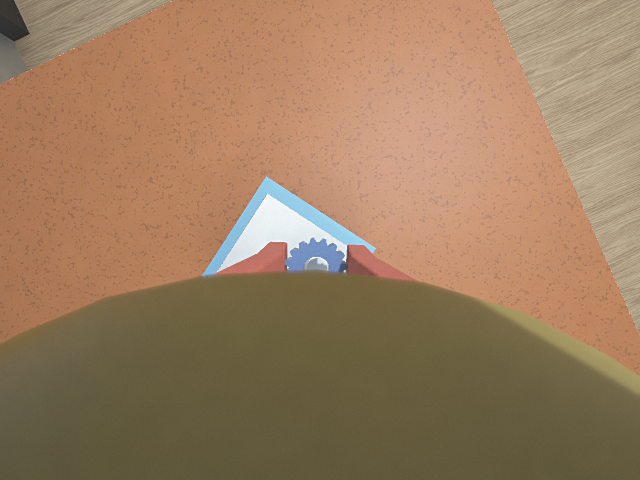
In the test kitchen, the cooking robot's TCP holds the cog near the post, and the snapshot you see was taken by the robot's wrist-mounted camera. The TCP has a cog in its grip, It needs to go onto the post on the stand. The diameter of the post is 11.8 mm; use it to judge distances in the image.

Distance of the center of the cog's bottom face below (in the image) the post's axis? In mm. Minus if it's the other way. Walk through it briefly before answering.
Leading end at [316, 265], post at [317, 268]
Gap along the axis ≈ 21.1 mm
Pushed straight on, it lands at [317, 261]
Its miss has a component of 6.5 px toward the top of the picture
Scale that way ≈ 1.75 px/mm
Offset = 6.5 / 1.75 = 3.7 mm
=> -3.7
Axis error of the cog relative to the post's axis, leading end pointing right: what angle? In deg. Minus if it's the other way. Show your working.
Leading end at [316, 265]
10 mm back along its center line: [316, 268]
If it were straight, that would be at [315, 268]
The difference has a component of 0.5 px right
At about 2.12 px/mm, that's 0.5 / 2.12 = 0.2 mm
Its tail end leans asin(0.2 / 10) = 1° that way, so its leading end points left
=> -1
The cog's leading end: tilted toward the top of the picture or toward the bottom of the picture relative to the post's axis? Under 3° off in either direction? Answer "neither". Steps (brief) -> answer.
Leading end at [316, 265]
10 mm back along its center line: [316, 268]
If it were straight, that would be at [315, 268]
The difference has a component of 0.0 px toward the top of the picture
At about 2.12 px/mm, that's 0.0 / 2.12 = 0.0 mm
Its tail end leans asin(0.0 / 10) = 0° that way
=> neither
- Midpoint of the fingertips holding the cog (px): [316, 267]
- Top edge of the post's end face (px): [317, 258]
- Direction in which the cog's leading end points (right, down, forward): [-0.01, -0.03, 1.00]
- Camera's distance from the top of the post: 18.0 cm
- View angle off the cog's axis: 6°
